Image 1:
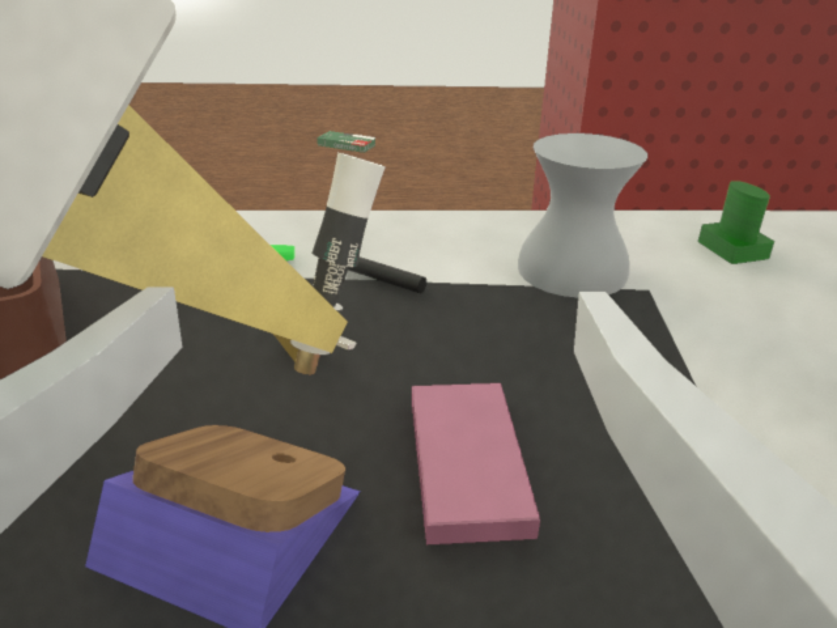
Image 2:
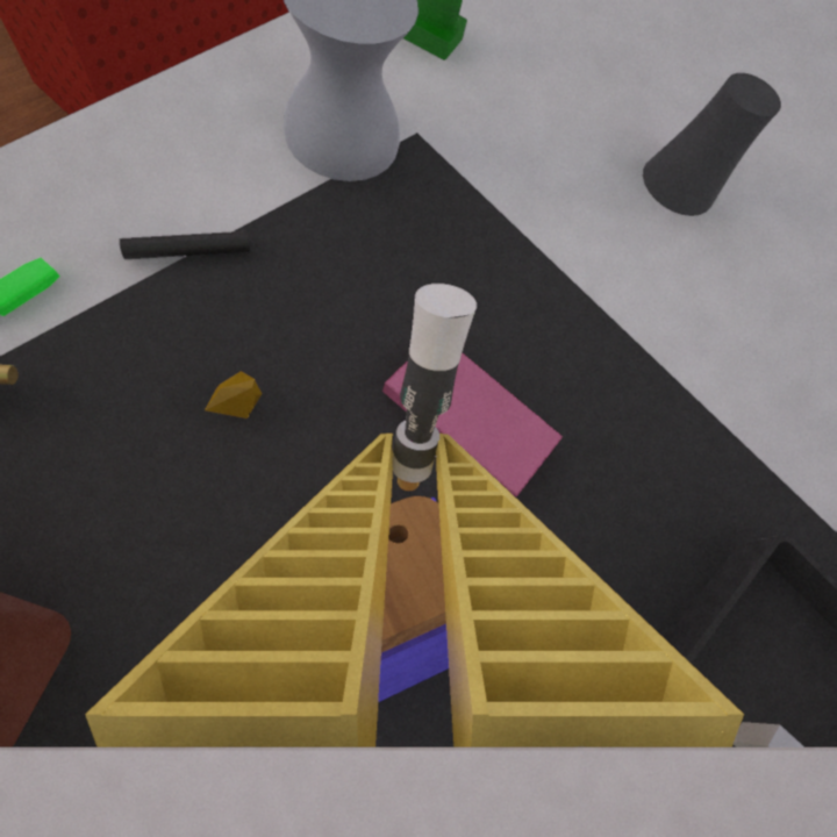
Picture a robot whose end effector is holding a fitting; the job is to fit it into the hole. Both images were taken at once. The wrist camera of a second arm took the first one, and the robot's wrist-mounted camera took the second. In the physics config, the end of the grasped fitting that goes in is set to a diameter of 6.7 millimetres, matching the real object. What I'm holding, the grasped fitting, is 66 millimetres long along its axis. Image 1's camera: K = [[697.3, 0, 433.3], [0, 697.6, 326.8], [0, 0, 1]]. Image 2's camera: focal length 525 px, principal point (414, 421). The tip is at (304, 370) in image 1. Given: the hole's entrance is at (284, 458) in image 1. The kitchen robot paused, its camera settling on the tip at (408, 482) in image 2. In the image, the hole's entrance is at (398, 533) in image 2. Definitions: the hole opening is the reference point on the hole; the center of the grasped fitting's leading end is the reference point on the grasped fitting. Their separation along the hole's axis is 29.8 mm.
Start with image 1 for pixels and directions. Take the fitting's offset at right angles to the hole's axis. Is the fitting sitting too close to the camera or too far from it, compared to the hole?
Too close
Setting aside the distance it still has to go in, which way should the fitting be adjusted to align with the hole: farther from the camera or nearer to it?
Farther
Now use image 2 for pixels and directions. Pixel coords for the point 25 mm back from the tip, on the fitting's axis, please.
(419, 426)
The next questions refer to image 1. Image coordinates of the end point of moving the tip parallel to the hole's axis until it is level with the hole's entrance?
(288, 462)
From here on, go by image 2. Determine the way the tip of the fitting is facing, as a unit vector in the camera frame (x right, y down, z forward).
[-0.14, 0.71, 0.69]
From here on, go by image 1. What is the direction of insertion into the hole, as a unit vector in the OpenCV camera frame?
[-0.19, 0.97, 0.13]
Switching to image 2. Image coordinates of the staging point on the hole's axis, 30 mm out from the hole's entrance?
(395, 480)
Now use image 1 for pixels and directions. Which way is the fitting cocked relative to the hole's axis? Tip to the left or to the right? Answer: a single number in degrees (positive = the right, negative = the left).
-5.2
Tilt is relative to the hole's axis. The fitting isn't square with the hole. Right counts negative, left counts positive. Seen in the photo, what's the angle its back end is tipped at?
-5.2°
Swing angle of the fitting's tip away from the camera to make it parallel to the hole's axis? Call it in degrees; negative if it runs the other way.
-6.1
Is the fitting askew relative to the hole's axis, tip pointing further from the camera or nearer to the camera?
further
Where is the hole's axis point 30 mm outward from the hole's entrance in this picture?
(299, 366)
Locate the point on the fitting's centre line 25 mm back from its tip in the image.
(325, 293)
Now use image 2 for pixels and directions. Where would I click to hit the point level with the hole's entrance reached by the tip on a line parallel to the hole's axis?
(408, 535)
